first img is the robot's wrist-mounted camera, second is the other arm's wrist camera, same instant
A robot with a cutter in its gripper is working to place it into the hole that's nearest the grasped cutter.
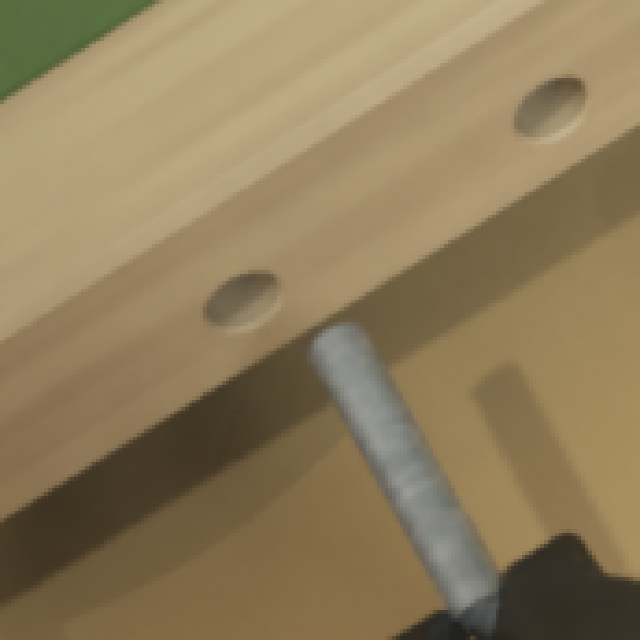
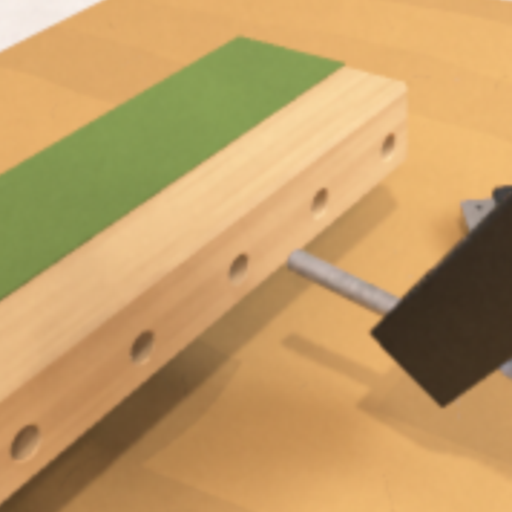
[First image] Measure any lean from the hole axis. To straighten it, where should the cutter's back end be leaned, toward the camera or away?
It should be leaned toward the camera.
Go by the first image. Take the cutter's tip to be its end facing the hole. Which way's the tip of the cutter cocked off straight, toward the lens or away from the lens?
Toward
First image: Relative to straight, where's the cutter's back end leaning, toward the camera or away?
It's leaning away from the camera.
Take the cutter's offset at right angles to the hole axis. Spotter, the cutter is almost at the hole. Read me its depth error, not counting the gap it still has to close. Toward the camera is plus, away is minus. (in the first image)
+3.8 mm
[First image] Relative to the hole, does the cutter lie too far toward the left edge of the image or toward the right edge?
It lies too far toward the right edge.
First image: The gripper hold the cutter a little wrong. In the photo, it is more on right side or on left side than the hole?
Right side
